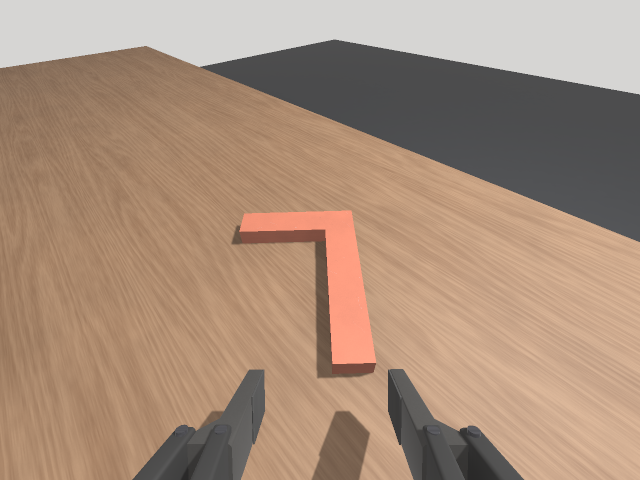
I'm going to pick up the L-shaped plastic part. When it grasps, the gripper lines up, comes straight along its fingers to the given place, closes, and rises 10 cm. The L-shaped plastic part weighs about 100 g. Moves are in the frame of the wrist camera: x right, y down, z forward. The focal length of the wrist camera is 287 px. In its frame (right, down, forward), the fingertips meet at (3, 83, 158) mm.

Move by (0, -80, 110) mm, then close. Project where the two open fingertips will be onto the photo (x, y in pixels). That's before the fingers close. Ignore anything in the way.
(287, 243) and (360, 242)

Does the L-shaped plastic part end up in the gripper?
Yes

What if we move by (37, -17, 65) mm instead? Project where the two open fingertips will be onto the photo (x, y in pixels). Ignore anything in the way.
(328, 324) and (415, 324)

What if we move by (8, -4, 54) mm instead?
(289, 345) and (381, 345)
